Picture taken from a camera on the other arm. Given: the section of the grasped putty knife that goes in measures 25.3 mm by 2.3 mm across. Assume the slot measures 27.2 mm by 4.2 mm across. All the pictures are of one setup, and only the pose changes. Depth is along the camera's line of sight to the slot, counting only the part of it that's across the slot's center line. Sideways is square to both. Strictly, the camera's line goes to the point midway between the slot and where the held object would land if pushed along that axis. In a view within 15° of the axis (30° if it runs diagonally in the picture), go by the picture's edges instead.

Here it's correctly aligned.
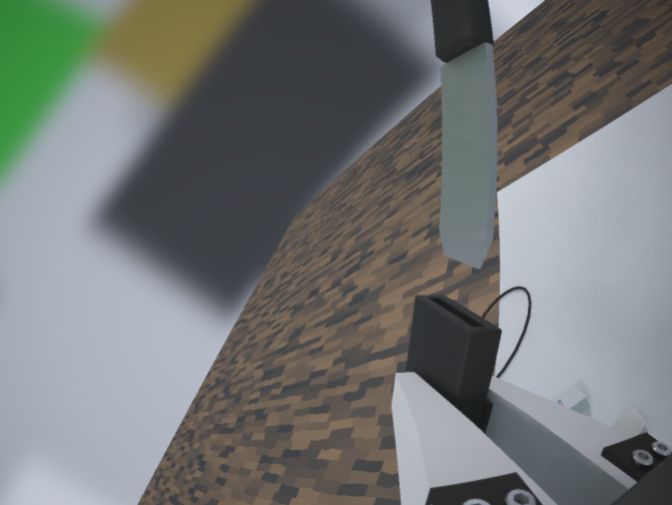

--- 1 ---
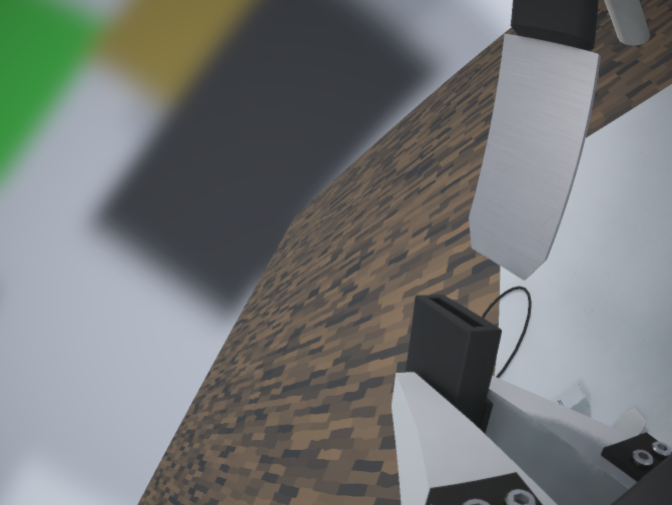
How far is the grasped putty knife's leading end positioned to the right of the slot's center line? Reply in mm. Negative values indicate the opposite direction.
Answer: 11
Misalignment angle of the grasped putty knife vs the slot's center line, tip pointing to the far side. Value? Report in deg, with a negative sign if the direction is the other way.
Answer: 15
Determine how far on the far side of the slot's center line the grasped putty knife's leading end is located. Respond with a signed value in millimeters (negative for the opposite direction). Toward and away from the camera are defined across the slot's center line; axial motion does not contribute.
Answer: -3
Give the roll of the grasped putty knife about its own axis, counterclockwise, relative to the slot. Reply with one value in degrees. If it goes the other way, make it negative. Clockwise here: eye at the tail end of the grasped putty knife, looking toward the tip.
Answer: 25
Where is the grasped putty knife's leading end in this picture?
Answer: (497, 263)
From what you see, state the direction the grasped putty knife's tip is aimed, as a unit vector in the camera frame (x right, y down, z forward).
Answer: [-0.04, 0.82, 0.58]

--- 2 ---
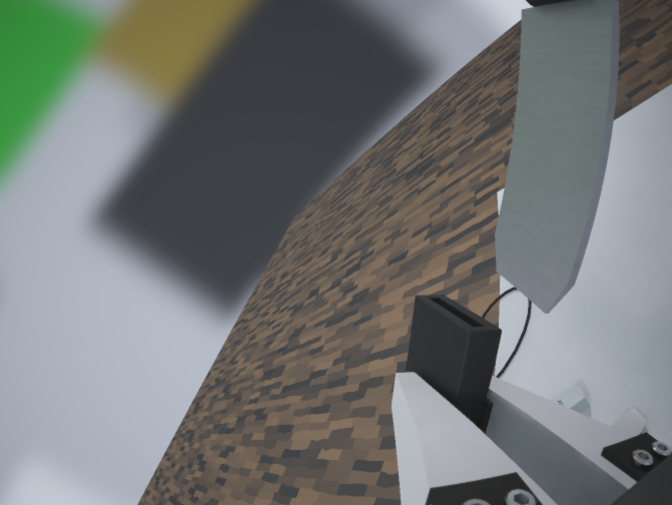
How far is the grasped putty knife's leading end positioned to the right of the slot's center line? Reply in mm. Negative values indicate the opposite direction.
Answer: 16
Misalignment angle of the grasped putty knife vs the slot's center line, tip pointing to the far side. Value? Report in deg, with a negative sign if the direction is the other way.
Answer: 10
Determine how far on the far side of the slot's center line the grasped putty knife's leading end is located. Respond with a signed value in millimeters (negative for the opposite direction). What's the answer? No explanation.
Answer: -27
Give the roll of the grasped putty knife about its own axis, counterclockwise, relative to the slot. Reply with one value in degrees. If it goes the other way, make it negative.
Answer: 0
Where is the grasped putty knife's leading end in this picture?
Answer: (520, 290)
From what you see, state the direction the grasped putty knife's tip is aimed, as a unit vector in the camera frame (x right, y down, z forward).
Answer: [-0.02, 0.87, 0.49]
